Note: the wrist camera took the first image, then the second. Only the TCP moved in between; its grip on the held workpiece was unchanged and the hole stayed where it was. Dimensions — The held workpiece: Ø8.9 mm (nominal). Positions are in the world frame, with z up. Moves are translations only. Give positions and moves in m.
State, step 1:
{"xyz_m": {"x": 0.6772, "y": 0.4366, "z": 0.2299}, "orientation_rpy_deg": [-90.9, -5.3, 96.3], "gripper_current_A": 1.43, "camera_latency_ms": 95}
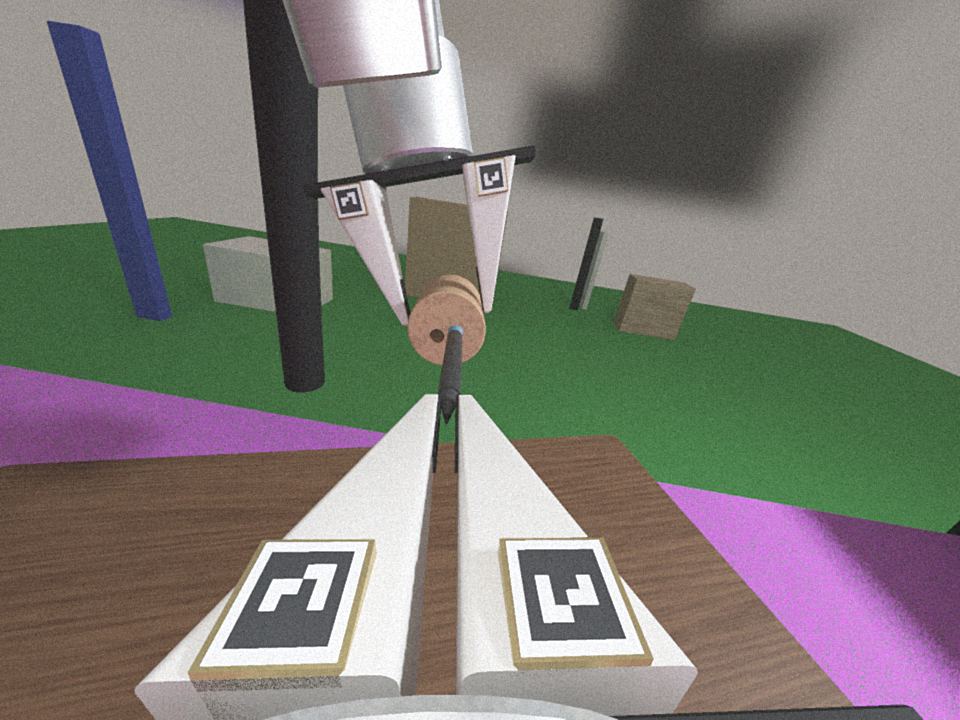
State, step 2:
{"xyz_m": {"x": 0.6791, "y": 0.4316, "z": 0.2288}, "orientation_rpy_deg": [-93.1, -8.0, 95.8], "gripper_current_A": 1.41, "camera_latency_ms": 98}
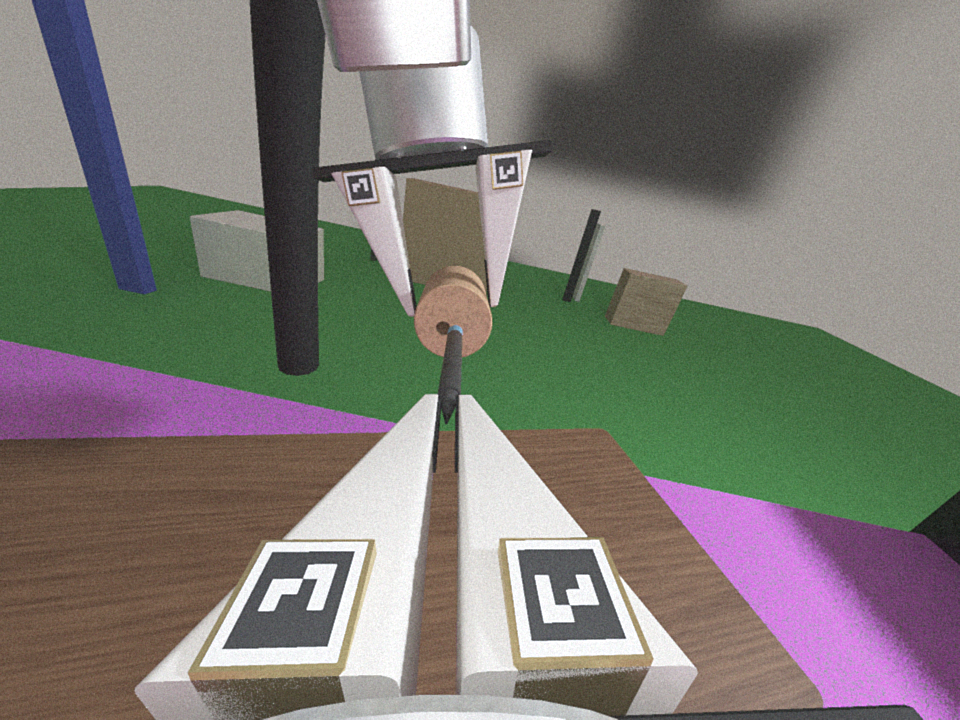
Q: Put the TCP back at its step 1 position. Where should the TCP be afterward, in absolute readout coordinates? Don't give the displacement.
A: {"x": 0.6772, "y": 0.4366, "z": 0.2299}
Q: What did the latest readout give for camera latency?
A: 98 ms
